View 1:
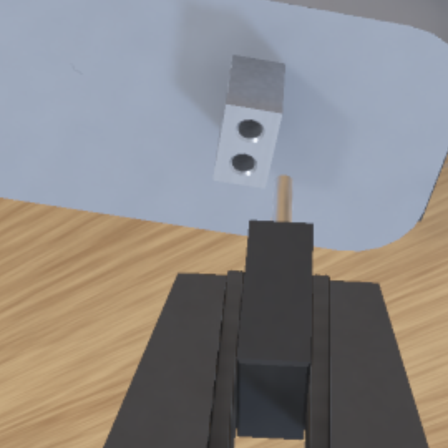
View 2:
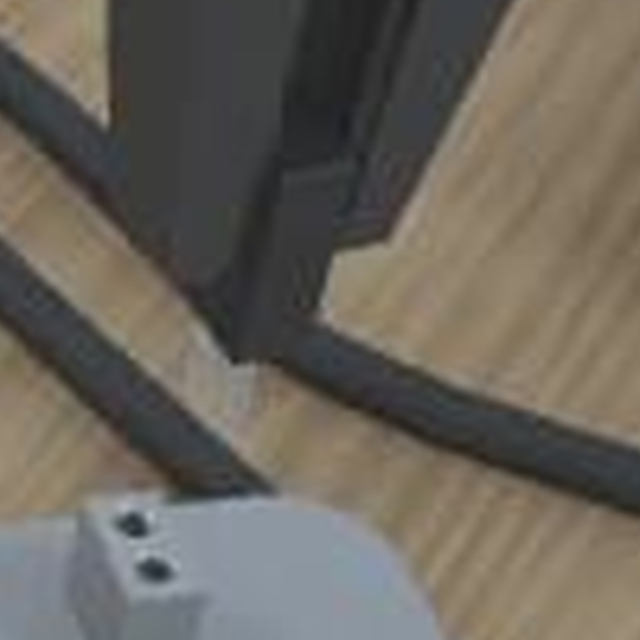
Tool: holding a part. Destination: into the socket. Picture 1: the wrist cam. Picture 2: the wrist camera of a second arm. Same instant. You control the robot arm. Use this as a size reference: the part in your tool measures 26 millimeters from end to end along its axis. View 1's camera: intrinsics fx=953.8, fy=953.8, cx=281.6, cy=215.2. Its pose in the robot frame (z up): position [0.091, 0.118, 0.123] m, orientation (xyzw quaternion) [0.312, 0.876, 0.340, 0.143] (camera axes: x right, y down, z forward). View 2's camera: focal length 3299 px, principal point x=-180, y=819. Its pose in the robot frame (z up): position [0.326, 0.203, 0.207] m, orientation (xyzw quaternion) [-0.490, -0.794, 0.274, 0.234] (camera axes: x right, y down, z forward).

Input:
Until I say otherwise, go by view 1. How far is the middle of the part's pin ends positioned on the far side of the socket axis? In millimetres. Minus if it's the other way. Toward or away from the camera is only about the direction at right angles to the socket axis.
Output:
-2.4
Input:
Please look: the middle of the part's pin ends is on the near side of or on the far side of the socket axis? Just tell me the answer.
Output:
near side
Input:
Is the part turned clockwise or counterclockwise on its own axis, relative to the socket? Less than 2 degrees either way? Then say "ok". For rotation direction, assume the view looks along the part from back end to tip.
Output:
counterclockwise
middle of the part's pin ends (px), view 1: x=282, y=200
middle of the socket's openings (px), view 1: x=246, y=148
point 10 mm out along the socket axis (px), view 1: x=240, y=206
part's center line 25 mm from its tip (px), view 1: x=272, y=395
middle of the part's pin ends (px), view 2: x=210, y=405
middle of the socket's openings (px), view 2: x=144, y=545
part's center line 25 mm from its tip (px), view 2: x=279, y=131
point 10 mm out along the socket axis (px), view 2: x=168, y=447
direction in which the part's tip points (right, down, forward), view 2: [-0.10, 0.66, 0.74]
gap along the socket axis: 11.0 mm
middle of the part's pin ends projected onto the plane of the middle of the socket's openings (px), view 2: x=183, y=513
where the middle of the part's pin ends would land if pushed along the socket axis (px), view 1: x=286, y=134
